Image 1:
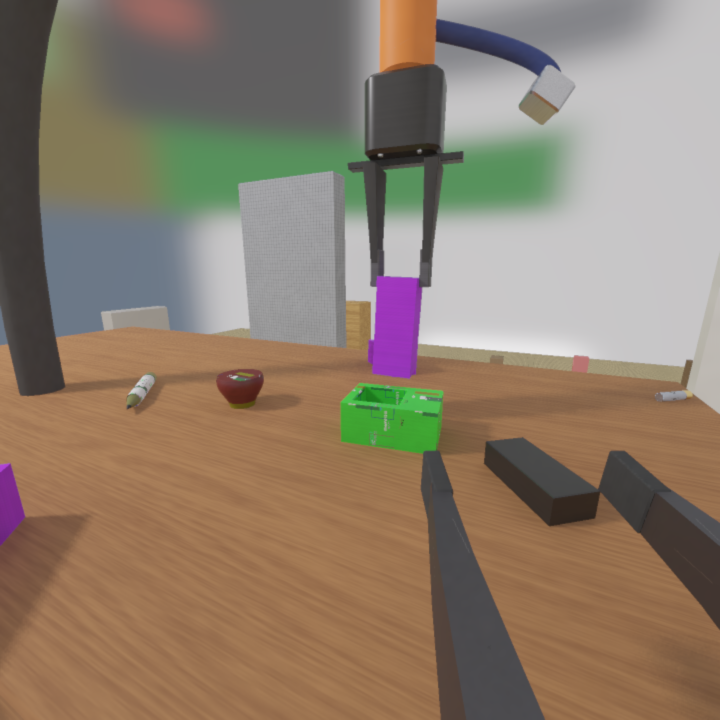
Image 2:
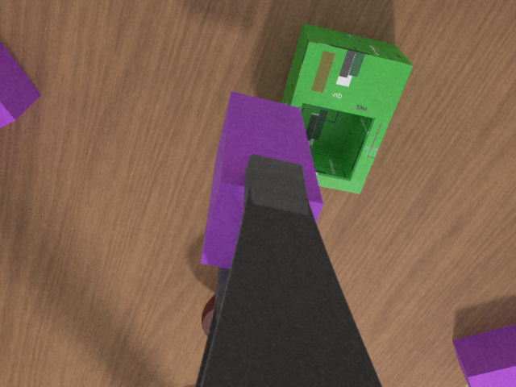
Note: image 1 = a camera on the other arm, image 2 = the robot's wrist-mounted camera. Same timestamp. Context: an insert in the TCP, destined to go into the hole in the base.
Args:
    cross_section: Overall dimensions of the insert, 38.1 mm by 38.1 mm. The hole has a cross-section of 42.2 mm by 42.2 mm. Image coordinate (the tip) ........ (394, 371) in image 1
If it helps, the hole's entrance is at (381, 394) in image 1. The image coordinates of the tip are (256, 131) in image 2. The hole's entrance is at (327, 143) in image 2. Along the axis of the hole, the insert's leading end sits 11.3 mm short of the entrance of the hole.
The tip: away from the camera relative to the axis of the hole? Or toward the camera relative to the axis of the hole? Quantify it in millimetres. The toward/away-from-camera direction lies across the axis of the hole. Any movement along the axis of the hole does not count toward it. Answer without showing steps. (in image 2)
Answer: toward, 21 mm

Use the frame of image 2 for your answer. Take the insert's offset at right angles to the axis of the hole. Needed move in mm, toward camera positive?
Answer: -21 mm

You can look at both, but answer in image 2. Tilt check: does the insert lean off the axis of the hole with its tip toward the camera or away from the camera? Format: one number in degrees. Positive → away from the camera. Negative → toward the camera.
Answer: 2
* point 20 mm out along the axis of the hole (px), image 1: (381, 374)
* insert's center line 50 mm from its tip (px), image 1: (398, 323)
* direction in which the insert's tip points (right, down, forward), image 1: [-0.04, 0.97, 0.26]
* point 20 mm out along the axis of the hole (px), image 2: (331, 160)
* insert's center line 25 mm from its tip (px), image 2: (257, 151)
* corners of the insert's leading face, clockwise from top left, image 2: (230, 91), (299, 107), (280, 167), (216, 153)
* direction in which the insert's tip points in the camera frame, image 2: [-0.01, -0.50, 0.86]
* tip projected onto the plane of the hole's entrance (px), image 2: (256, 122)
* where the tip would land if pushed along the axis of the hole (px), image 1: (394, 381)
